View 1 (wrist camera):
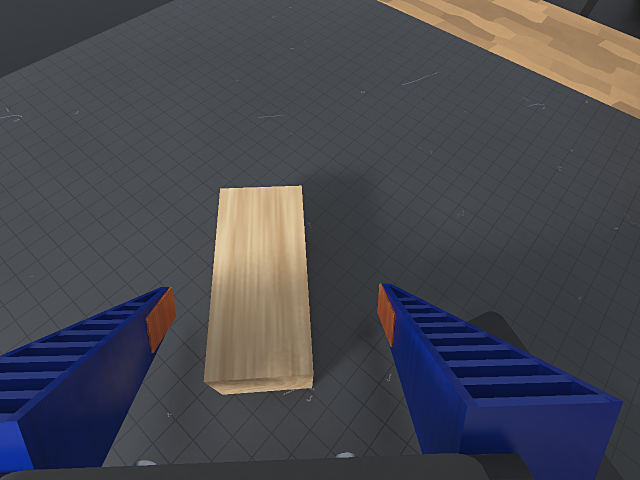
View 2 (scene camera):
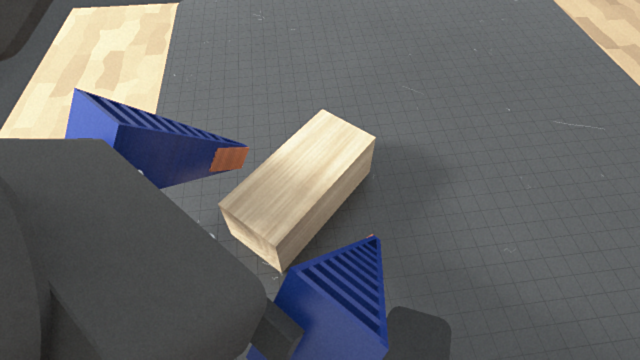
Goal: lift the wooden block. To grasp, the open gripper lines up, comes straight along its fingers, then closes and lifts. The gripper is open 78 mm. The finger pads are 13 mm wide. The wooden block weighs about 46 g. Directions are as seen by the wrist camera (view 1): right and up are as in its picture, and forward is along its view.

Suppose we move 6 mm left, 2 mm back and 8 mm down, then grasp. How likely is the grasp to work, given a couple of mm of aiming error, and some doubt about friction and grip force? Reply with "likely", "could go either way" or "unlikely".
likely

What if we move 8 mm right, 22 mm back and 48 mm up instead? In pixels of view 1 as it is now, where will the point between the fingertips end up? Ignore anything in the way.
(295, 161)

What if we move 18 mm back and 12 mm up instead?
(271, 273)

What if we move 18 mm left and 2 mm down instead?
(230, 304)

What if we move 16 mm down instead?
(277, 340)

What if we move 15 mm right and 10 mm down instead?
(316, 325)
